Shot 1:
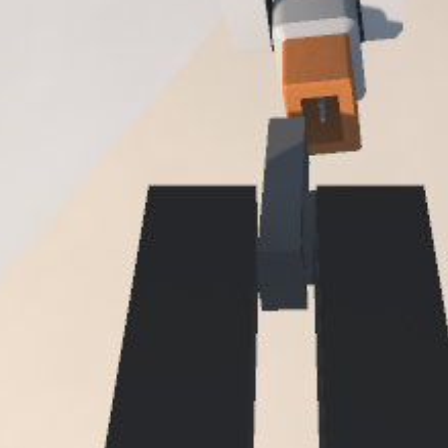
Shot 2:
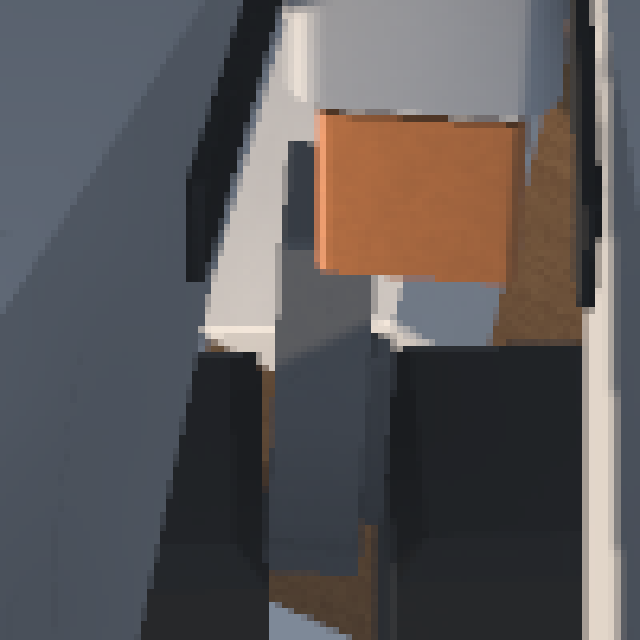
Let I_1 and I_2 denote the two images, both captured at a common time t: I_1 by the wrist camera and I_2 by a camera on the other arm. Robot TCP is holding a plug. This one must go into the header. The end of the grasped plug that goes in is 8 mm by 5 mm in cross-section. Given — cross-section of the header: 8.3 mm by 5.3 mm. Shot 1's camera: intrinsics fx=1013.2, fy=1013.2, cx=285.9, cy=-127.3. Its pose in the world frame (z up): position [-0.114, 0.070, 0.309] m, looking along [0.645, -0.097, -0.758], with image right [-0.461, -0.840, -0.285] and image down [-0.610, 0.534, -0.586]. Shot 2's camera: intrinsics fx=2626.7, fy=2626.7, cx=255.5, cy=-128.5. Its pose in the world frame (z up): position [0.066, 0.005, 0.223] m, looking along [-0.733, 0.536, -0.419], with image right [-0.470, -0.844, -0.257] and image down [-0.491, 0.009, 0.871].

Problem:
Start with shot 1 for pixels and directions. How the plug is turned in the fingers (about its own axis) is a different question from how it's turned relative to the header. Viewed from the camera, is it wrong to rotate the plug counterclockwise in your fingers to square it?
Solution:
Yes
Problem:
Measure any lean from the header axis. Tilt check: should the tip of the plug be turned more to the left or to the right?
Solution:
left
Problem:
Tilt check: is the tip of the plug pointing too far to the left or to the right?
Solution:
right
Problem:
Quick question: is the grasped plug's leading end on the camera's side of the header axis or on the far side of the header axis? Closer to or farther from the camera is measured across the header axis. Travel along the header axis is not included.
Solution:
Far side
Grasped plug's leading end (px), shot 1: [289, 138]
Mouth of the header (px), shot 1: [322, 120]
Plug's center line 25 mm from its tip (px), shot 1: [281, 278]
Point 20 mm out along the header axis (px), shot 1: [327, 227]
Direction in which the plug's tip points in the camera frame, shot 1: [0.04, -0.42, 0.91]
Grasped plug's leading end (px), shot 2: [331, 192]
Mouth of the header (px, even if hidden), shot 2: [423, 190]
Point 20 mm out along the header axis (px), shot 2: [415, 443]
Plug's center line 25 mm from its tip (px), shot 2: [314, 504]
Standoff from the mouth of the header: 2 mm
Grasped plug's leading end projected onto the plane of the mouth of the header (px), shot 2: [331, 168]
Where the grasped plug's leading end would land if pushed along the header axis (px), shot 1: [289, 130]
